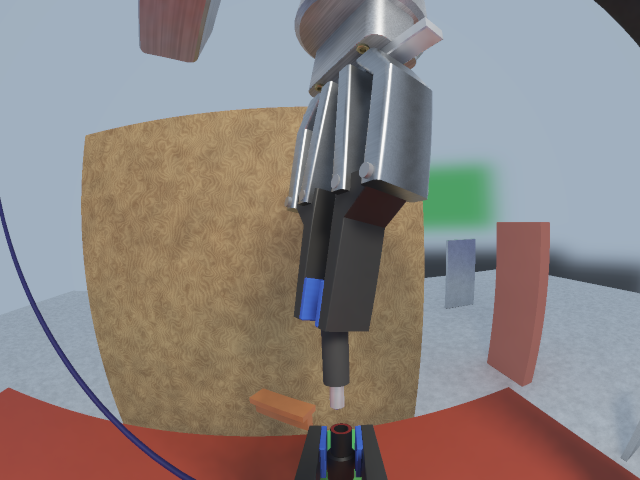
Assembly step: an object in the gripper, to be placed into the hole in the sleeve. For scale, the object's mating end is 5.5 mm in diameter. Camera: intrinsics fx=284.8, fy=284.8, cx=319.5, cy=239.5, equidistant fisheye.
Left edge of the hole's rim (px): (333, 428)
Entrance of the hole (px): (341, 428)
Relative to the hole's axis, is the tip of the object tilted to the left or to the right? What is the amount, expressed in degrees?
Right, 1 degree
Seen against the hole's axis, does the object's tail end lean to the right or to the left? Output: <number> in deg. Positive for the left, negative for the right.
1
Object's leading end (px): (337, 407)
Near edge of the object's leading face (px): (337, 409)
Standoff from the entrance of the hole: 9.8 mm
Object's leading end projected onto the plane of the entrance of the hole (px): (337, 427)
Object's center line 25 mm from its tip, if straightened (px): (336, 347)
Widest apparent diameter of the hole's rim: 15 px
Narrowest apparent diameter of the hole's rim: 8 px
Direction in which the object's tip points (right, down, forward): [0.04, 0.99, -0.12]
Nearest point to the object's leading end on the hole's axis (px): (341, 408)
